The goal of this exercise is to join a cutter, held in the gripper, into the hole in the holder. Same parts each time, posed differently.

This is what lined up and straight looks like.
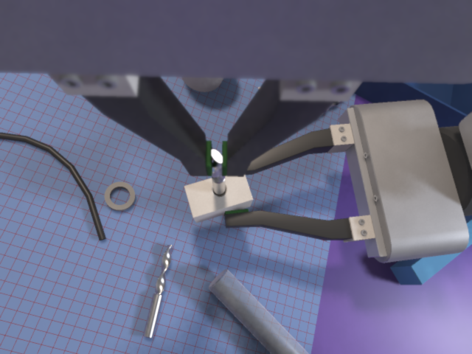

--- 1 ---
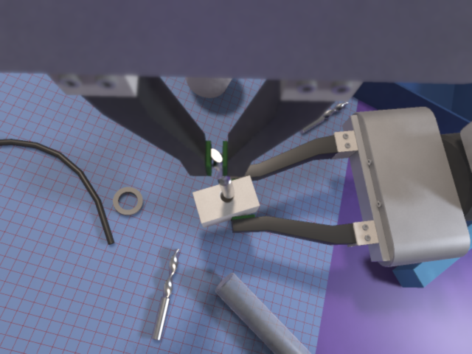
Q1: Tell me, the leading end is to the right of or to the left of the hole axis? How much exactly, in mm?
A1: 1.5 mm right

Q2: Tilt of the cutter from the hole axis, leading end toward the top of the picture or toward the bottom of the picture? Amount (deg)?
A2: 3 degrees down

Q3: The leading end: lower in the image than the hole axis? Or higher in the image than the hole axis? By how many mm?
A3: 0.1 mm higher

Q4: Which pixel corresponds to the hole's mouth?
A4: (226, 195)

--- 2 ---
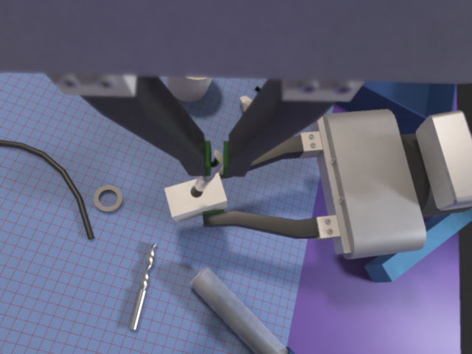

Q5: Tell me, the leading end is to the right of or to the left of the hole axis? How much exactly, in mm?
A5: 5.0 mm right

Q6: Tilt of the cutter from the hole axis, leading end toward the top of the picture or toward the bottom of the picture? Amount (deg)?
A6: 3 degrees up

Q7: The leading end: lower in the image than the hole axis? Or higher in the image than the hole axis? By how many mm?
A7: 2.1 mm lower

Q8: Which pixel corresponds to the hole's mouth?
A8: (196, 191)

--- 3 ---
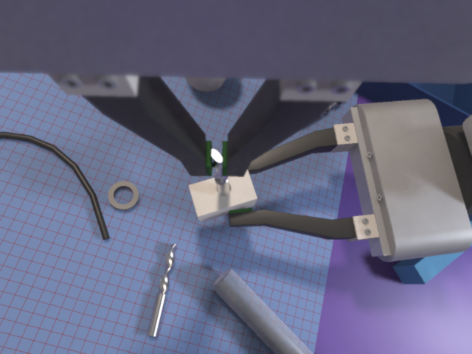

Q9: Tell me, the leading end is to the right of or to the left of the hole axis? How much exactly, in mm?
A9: 0.3 mm right

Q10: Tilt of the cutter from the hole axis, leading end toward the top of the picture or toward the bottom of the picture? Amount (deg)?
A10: 1 degree down

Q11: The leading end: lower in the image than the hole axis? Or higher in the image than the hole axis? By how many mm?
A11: 2.2 mm lower

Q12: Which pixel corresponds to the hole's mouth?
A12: (223, 188)

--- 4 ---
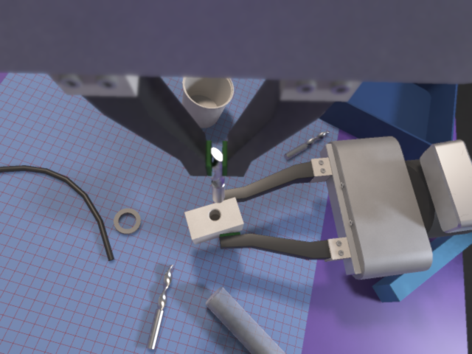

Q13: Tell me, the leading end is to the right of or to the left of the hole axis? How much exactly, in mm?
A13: 3.7 mm right

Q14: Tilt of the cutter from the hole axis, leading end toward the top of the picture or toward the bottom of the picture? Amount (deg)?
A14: 2 degrees down

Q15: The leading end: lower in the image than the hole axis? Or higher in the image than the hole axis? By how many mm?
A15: 2.1 mm higher

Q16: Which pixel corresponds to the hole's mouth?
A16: (214, 215)

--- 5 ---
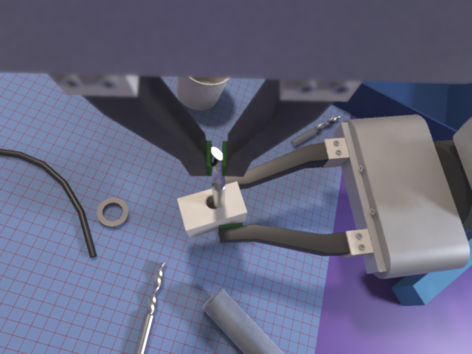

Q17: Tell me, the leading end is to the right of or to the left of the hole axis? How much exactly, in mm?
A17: 4.3 mm right

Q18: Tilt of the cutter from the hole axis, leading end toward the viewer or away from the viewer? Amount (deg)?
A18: 4 degrees toward

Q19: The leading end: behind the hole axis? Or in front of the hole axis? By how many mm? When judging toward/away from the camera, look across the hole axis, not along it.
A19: 1.0 mm in front

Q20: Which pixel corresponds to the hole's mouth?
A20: (212, 201)

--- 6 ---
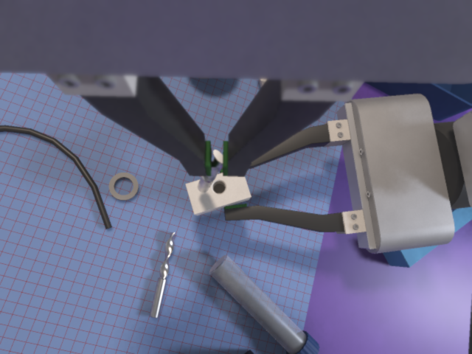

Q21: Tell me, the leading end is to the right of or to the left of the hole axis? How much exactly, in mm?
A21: 10.8 mm left

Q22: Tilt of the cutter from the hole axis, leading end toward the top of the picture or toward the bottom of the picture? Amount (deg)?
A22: 6 degrees down

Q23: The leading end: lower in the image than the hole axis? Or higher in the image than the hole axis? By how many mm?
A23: 1.4 mm lower

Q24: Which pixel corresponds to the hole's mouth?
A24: (219, 187)

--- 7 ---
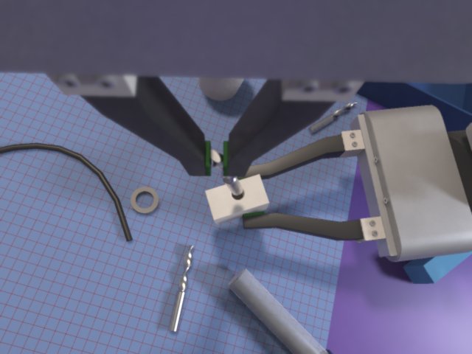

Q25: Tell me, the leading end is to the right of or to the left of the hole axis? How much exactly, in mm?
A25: 0.1 mm left

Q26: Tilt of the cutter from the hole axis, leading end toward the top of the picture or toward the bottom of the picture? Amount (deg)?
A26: 1 degree down

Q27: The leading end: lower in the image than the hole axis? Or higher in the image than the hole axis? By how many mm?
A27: 1.8 mm lower

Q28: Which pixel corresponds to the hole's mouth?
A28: (237, 193)
